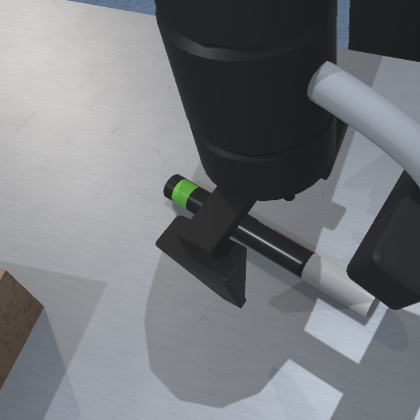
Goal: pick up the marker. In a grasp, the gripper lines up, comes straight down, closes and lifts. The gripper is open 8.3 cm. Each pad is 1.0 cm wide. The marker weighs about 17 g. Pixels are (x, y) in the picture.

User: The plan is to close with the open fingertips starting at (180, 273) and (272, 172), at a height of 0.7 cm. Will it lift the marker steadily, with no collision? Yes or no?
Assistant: Yes
